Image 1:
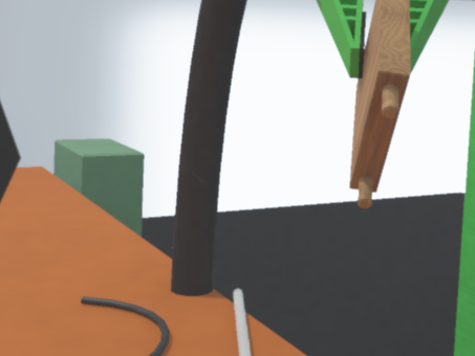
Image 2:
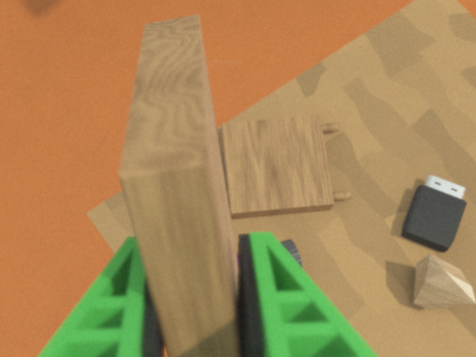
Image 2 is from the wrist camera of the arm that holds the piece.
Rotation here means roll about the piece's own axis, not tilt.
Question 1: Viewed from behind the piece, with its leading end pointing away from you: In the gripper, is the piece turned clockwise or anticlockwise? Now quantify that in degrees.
8° anticlockwise
